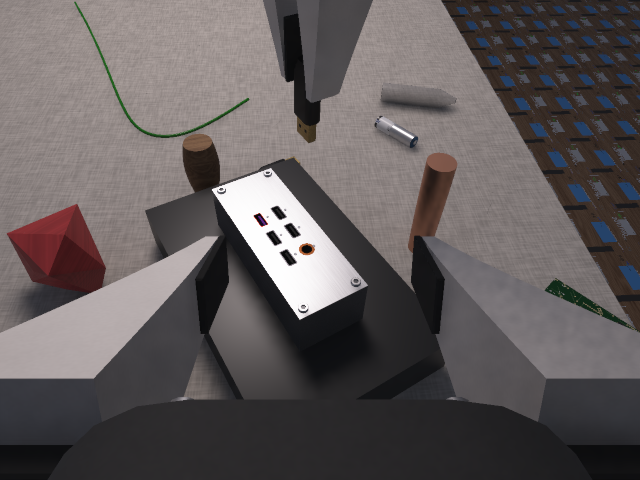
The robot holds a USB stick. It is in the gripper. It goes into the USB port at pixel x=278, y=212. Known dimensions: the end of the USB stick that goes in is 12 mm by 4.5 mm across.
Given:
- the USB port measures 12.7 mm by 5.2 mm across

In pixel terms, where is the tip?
(306, 136)

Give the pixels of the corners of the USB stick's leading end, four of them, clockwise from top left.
(296, 131), (304, 128), (315, 141), (308, 143)

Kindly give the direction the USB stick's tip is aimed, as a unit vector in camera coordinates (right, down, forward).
[-0.04, 0.65, 0.76]

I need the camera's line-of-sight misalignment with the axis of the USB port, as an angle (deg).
45 deg

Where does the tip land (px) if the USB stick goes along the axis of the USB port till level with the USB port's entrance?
(305, 245)

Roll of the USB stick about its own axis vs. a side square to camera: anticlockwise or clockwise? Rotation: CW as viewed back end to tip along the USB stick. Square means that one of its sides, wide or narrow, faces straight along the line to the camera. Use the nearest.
anticlockwise

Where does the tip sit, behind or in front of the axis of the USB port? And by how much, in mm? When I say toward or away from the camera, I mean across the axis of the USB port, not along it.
in front, 31 mm

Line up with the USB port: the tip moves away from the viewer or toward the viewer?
away

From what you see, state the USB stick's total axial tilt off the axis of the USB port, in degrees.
2 deg
